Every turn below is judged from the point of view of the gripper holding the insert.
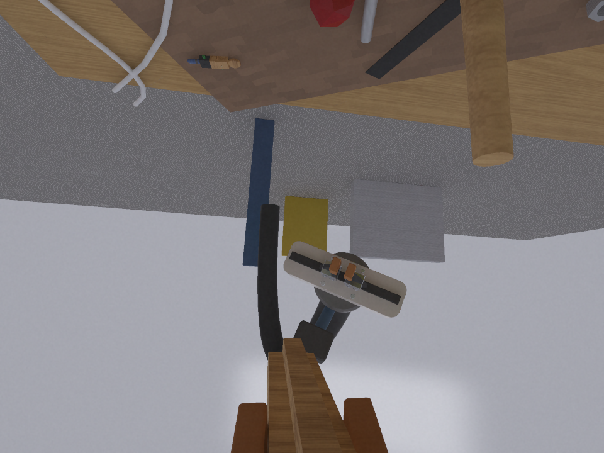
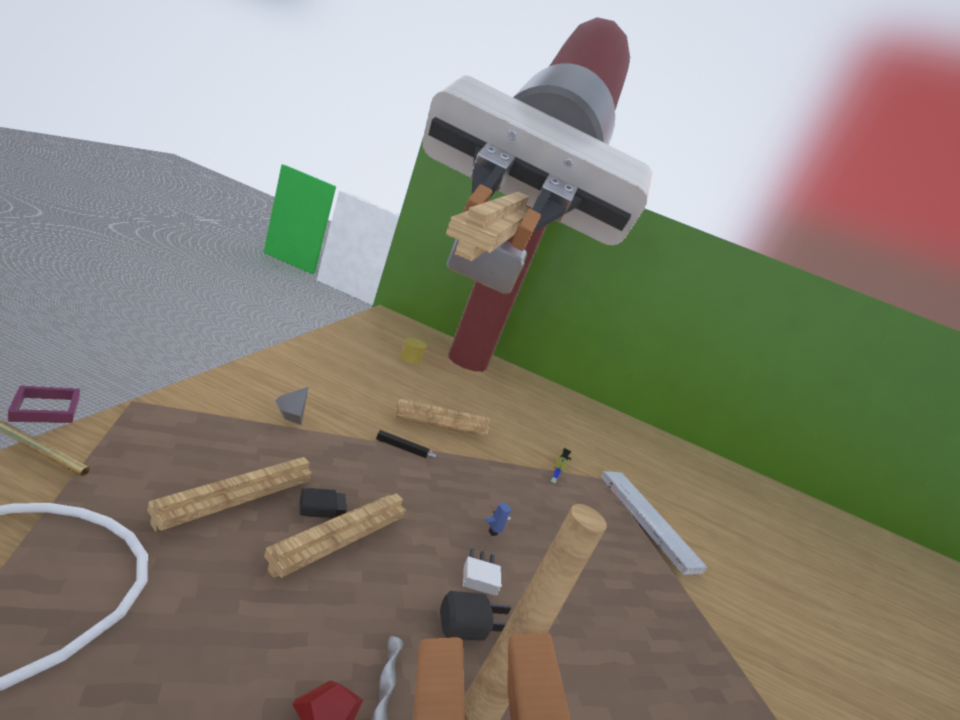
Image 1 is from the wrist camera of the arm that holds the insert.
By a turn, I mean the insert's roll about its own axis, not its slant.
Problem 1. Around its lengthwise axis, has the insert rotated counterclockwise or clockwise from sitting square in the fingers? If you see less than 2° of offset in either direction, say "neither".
clockwise
